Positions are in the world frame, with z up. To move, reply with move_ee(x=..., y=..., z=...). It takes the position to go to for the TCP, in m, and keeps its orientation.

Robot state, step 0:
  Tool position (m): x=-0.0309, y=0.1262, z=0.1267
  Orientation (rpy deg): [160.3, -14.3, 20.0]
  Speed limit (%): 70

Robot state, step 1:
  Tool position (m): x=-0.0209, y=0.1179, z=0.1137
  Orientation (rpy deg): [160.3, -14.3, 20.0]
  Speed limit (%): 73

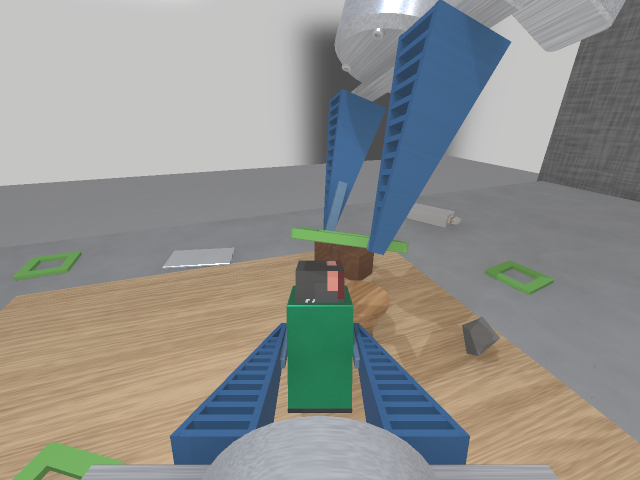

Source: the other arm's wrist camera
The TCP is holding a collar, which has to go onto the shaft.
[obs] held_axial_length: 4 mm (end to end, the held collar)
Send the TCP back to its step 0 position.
move_ee(x=-0.0309, y=0.1262, z=0.1267)
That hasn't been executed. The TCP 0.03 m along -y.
move_ee(x=-0.0209, y=0.0879, z=0.1137)
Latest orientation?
[160.3, -14.3, 20.0]
